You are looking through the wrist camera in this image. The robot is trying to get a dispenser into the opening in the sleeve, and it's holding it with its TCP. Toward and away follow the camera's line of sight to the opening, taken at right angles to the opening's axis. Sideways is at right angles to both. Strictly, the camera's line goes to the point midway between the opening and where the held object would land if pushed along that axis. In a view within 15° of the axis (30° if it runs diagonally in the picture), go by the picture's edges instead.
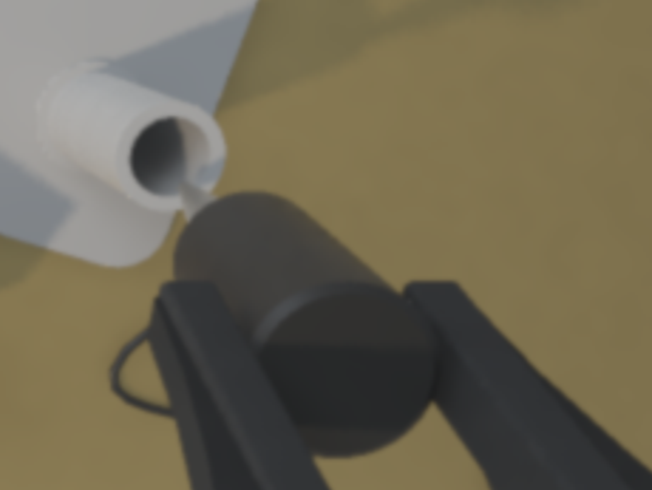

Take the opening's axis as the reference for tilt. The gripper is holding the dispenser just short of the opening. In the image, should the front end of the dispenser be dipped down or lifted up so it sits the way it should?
down
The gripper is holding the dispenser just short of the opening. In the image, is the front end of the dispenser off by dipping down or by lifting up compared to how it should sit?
up
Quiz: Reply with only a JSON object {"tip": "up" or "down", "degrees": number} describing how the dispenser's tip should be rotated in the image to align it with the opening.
{"tip": "down", "degrees": 5}
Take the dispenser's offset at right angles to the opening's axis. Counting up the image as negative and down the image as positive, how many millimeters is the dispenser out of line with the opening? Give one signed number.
+3.3 mm
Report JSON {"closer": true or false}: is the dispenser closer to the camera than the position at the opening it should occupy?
{"closer": false}
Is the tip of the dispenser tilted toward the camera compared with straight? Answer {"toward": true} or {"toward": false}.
{"toward": false}
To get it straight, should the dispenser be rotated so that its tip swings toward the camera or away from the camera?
Toward the camera
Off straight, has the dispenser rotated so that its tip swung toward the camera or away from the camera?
Away from the camera
